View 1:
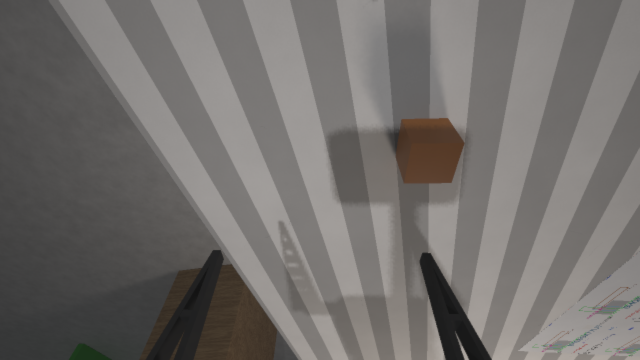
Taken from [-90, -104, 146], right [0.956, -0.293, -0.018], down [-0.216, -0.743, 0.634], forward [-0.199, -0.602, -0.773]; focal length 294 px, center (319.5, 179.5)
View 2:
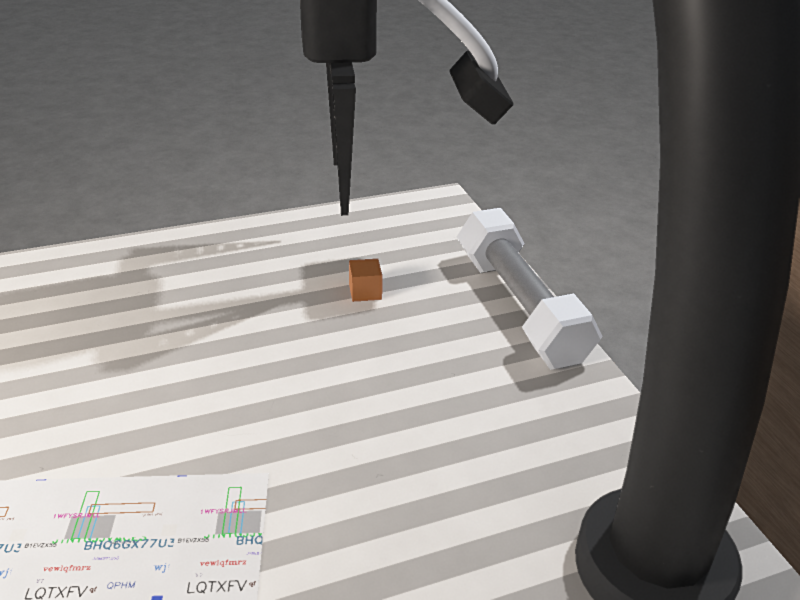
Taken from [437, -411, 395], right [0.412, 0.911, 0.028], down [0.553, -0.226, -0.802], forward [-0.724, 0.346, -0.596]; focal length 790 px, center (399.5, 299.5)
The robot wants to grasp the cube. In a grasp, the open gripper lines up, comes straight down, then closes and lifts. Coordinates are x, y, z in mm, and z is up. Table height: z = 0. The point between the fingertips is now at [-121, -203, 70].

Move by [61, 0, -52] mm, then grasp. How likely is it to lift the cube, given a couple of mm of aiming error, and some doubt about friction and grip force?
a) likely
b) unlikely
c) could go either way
a

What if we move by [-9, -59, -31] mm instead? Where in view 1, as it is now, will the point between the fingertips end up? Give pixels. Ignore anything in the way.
[334, 272]

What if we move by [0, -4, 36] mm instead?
[322, 353]

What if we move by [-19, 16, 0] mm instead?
[265, 240]

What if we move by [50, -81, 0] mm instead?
[449, 327]

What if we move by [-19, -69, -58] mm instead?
[325, 250]

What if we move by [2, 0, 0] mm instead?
[325, 255]

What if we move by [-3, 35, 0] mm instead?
[285, 198]
